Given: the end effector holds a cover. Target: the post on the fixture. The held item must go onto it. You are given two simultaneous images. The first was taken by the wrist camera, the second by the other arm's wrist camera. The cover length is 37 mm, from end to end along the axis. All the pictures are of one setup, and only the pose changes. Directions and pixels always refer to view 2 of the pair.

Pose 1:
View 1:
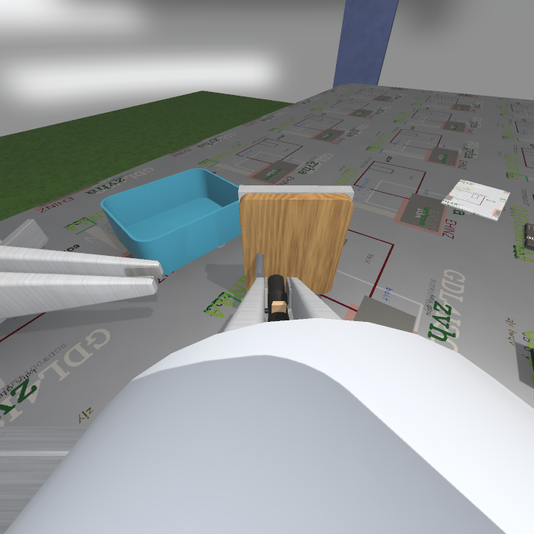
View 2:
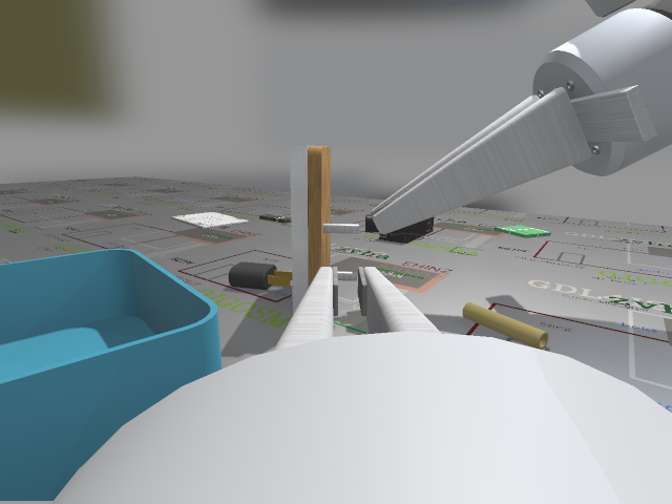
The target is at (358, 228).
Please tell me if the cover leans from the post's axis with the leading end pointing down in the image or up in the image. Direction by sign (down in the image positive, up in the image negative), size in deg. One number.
0
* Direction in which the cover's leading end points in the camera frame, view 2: [-1.00, -0.02, 0.03]

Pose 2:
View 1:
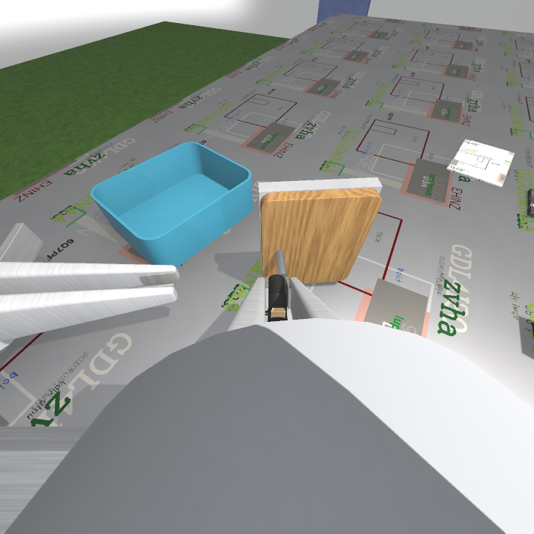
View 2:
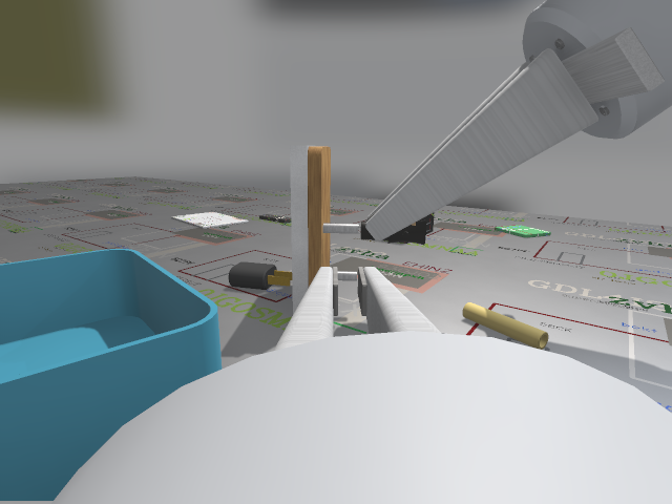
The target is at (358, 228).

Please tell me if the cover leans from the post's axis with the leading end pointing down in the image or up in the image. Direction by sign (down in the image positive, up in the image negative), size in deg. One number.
-1
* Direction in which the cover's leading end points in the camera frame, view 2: [-0.99, -0.04, 0.13]

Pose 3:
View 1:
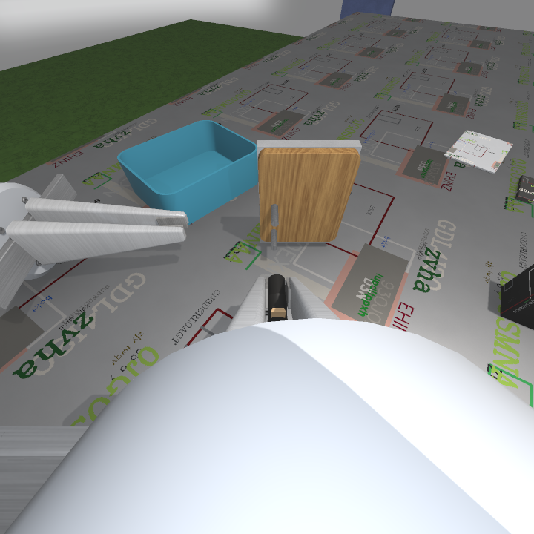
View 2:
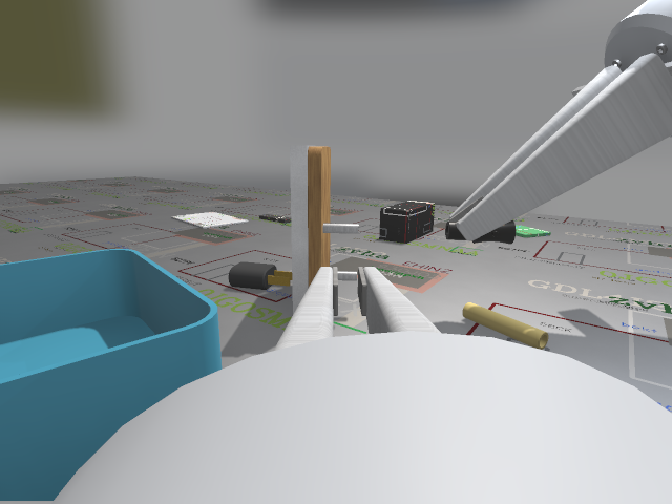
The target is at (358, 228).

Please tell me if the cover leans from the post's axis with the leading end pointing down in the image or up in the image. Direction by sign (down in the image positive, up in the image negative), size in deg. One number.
0
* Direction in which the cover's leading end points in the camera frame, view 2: [-1.00, -0.02, 0.06]

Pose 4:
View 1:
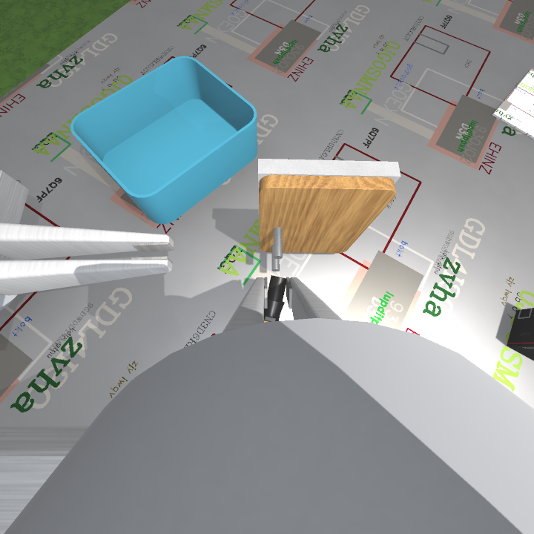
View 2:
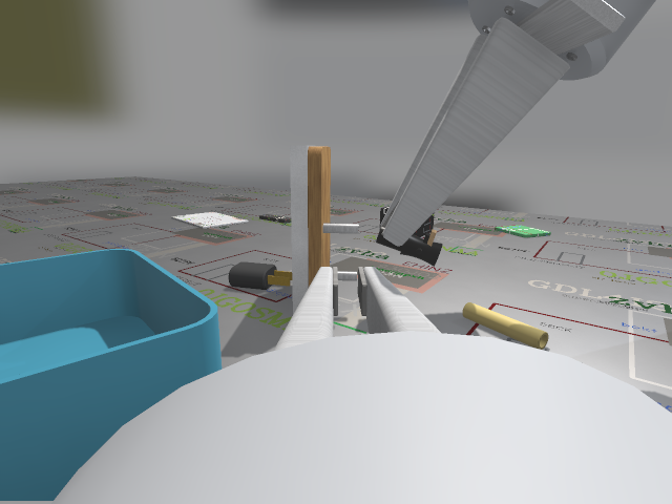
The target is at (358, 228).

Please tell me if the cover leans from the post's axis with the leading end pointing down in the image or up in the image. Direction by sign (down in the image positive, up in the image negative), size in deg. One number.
-18
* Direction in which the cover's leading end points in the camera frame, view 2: [-0.92, -0.34, 0.18]

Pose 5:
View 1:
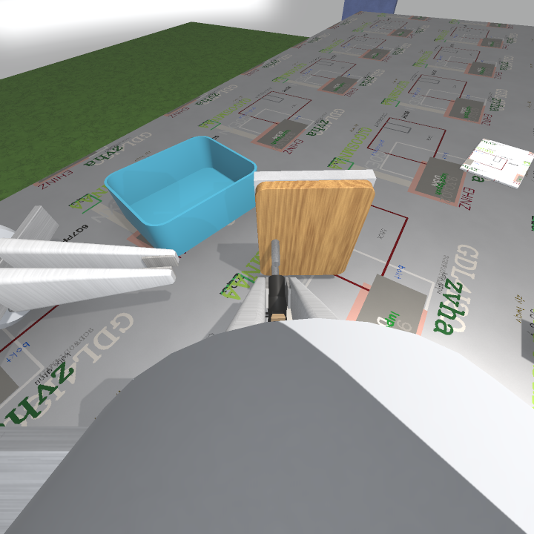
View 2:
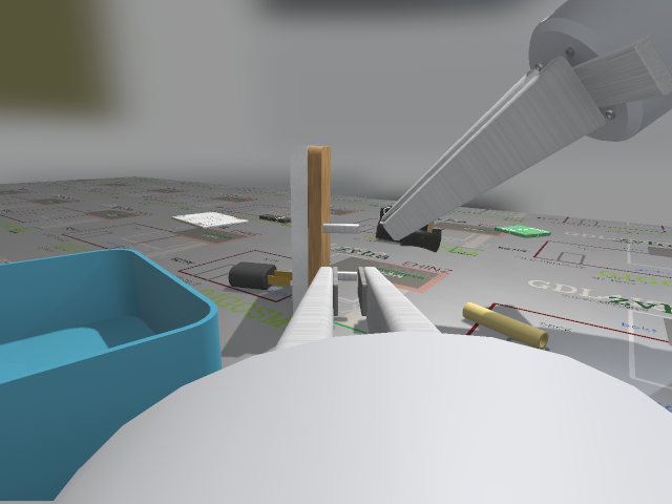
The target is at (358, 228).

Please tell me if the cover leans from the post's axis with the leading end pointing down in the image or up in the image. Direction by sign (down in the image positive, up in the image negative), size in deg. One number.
-10
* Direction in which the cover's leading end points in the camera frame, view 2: [-0.98, -0.19, 0.01]

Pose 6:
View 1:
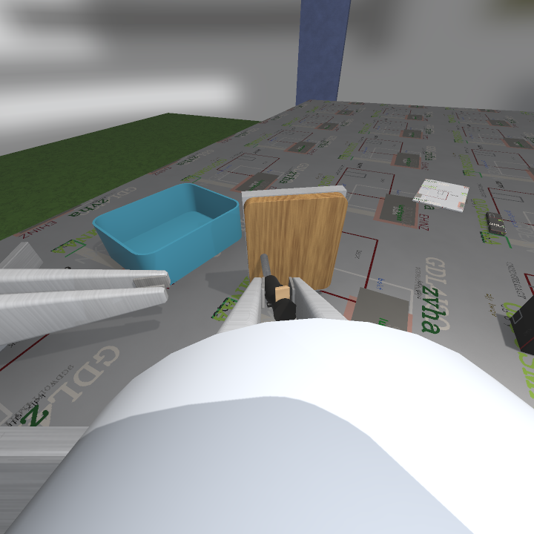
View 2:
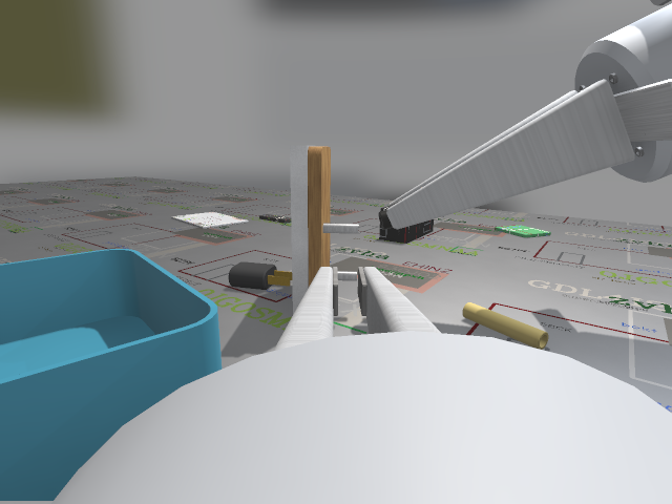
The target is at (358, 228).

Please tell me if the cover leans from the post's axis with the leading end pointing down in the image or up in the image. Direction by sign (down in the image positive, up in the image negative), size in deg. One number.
16
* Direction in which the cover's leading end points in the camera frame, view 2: [-0.97, 0.26, -0.01]
